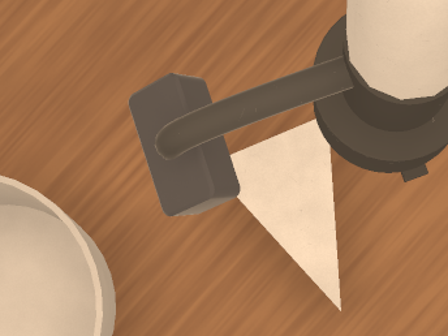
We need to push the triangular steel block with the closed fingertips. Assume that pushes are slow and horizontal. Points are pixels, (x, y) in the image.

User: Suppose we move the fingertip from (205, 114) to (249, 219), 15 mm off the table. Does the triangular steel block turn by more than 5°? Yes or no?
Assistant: Yes
